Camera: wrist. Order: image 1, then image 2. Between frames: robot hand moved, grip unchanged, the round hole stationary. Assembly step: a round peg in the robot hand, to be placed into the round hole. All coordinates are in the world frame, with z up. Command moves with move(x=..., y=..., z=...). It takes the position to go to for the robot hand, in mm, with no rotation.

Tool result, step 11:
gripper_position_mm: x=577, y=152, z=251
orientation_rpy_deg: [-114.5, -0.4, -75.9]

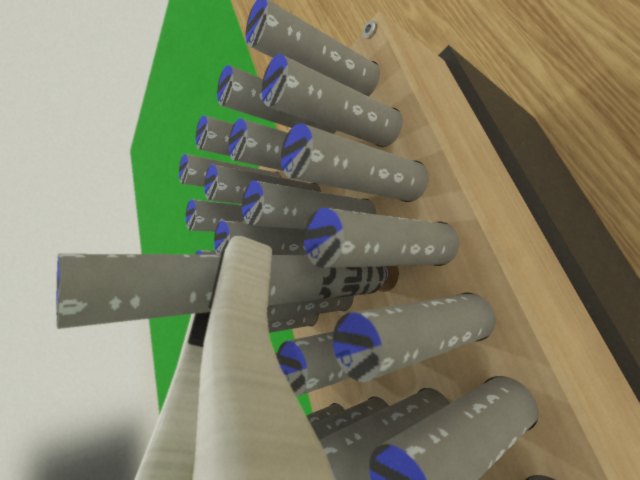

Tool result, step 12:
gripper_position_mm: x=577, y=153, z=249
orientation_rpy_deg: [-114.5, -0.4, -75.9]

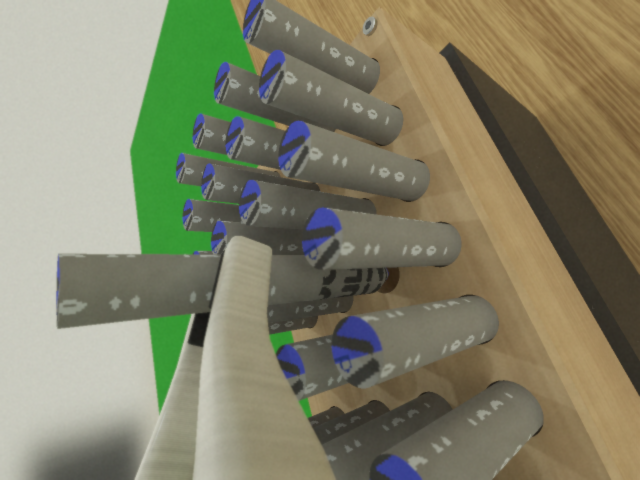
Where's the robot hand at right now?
x=577, y=153, z=249

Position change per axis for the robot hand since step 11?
x=0, y=1, z=-2

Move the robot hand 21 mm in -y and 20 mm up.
move(x=577, y=132, z=269)
